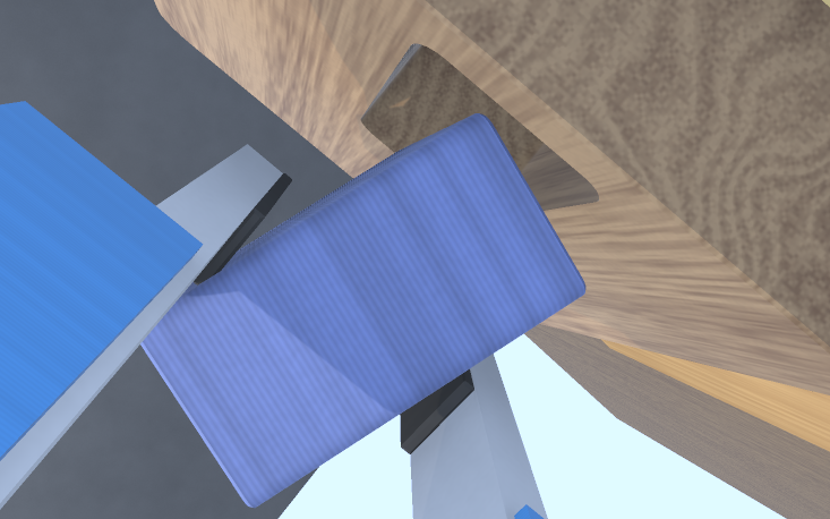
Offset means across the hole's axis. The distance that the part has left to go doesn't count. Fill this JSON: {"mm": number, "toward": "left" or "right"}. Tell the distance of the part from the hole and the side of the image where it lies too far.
{"mm": 6.4, "toward": "right"}
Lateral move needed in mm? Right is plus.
-6.4 mm
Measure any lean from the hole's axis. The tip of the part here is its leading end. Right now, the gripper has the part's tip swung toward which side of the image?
Right
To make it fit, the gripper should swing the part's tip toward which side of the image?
Left
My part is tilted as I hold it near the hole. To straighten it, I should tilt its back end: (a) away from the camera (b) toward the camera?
a
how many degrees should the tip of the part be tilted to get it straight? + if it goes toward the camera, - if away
+2°
